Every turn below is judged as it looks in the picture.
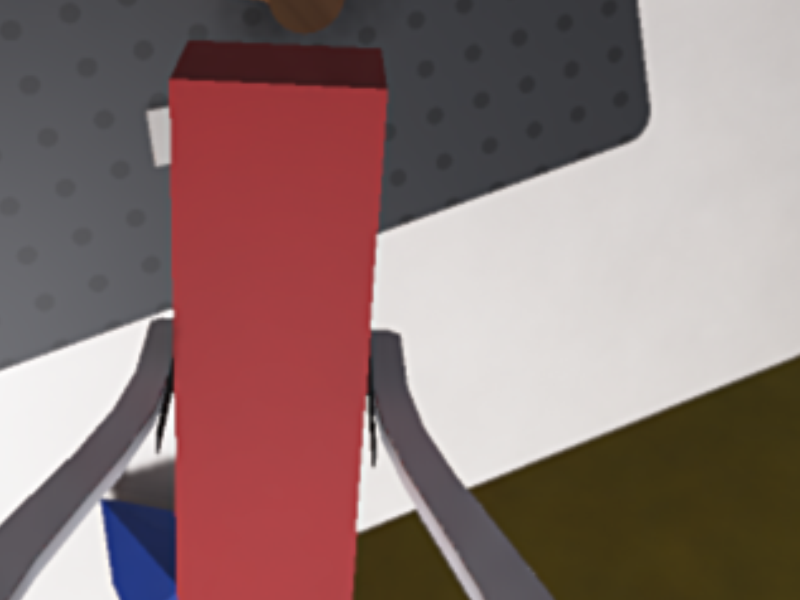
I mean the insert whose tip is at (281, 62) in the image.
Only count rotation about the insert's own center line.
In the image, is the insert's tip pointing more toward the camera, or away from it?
toward
